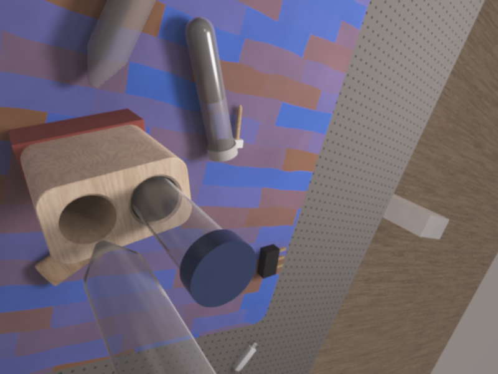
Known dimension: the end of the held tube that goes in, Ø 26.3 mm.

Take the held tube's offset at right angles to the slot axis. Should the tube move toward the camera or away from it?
toward
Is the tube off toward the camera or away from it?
away
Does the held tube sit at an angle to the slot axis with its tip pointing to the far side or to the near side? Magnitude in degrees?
2° to the near side
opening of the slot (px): (89, 221)
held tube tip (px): (101, 246)
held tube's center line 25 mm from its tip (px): (117, 277)
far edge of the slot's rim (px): (100, 241)
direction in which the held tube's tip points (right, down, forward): [-0.55, -0.41, 0.72]
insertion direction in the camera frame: [-0.56, -0.38, 0.74]
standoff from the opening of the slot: 23.9 mm
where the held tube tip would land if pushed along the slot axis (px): (90, 223)
